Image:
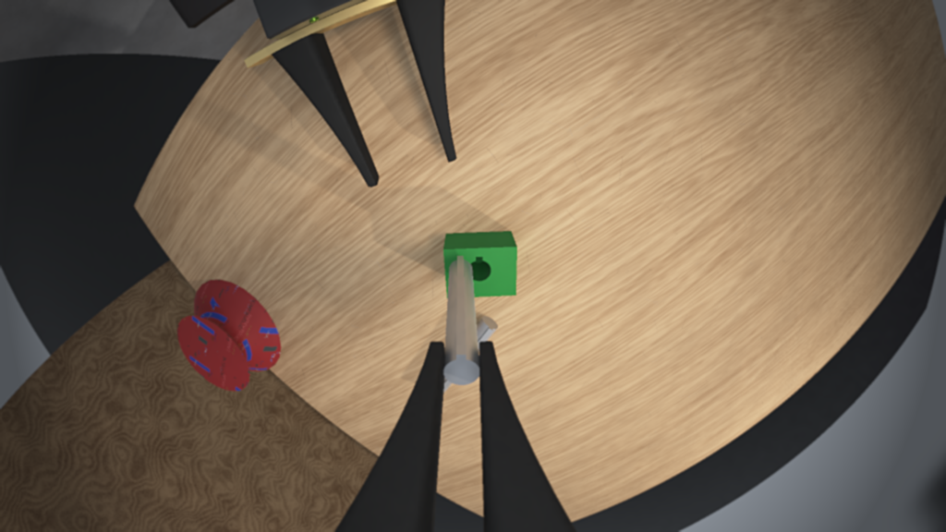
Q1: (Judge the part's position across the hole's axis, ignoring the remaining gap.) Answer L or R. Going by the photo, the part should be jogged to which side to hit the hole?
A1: R
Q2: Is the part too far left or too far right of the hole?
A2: left
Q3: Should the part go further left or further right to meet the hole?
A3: right
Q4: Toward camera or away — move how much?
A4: 2.4 mm away from the camera.
